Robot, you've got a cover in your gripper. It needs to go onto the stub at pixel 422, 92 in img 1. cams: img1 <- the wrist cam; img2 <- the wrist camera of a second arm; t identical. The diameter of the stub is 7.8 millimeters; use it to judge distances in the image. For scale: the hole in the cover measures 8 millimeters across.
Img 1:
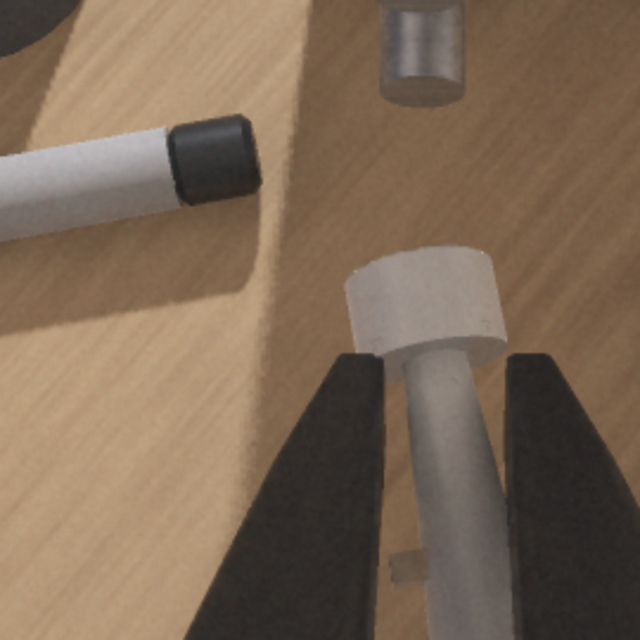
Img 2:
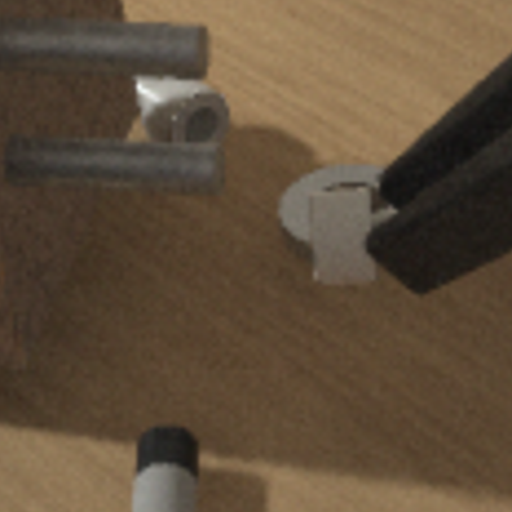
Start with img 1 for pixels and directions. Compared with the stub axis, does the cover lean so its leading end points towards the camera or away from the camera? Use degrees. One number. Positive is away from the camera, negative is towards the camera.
2
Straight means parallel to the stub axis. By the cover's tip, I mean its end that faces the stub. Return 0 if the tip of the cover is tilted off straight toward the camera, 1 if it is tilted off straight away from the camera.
1
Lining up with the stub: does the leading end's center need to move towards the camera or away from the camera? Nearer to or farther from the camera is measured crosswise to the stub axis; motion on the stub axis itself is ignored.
Towards
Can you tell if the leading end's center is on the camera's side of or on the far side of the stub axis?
Far side
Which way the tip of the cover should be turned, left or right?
It should be turned to the right.
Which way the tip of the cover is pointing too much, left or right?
It points too much to the left.
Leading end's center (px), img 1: (417, 271)
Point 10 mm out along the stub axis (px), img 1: (421, 196)
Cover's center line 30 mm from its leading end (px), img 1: (475, 584)
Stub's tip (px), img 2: (219, 170)
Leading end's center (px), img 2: (314, 239)
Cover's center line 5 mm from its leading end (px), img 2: (347, 236)
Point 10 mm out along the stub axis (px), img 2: (284, 173)
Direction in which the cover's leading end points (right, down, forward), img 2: [-1.00, 0.09, -0.01]
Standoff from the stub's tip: 13.6 mm
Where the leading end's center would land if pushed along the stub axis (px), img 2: (227, 234)
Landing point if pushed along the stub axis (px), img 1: (418, 137)
